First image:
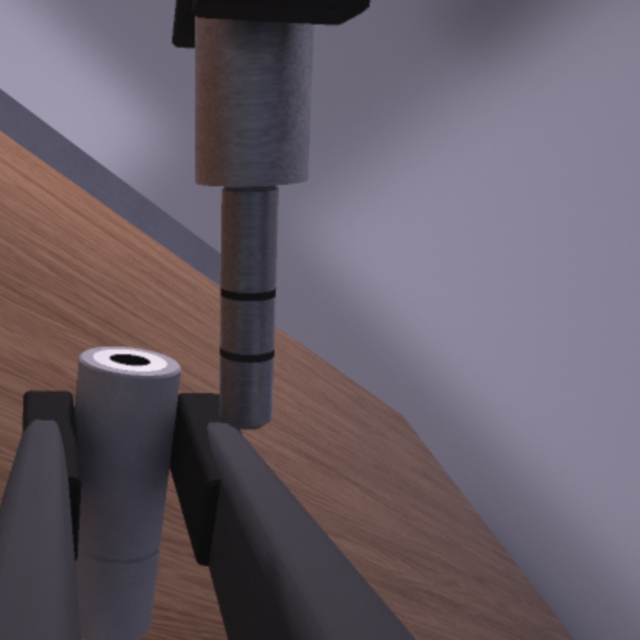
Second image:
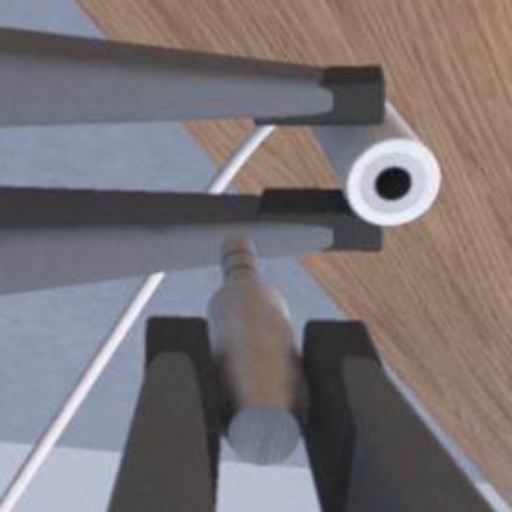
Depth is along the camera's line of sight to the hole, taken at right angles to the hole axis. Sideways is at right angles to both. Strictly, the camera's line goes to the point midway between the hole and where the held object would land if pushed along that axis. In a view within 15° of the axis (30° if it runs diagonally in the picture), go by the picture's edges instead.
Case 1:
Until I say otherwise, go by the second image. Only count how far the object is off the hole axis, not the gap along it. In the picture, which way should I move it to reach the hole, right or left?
right
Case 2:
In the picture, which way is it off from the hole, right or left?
left
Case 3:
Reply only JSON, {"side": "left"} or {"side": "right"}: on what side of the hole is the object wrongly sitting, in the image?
{"side": "left"}
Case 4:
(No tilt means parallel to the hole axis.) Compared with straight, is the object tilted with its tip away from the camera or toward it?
It's tilted with its tip away from the camera.
